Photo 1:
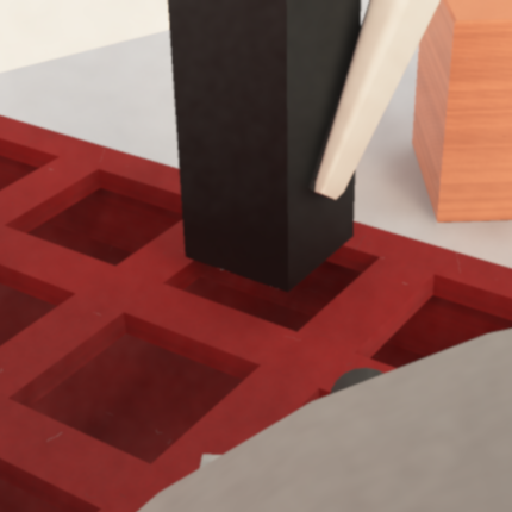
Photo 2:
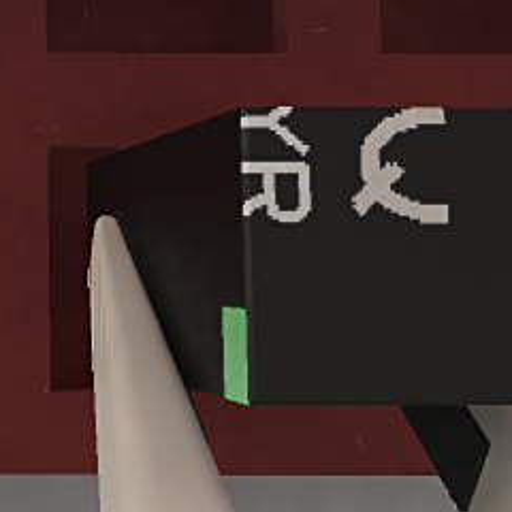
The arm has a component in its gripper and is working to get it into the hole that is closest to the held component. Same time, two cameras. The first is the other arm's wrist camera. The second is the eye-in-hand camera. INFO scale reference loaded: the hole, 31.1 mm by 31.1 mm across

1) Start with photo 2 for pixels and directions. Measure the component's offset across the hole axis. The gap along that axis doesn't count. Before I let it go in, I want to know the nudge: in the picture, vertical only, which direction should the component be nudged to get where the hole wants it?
Down
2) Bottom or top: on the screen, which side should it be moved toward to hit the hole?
bottom
